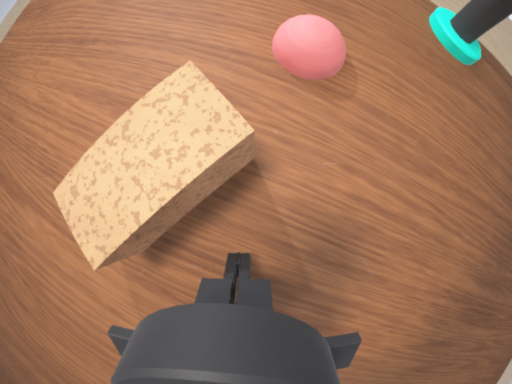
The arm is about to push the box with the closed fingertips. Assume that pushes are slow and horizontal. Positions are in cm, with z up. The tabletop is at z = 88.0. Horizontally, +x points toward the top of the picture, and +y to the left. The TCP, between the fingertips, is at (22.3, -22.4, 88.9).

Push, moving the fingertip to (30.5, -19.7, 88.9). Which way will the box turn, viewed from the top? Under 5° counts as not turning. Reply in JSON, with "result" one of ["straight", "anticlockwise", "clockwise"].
{"result": "anticlockwise"}
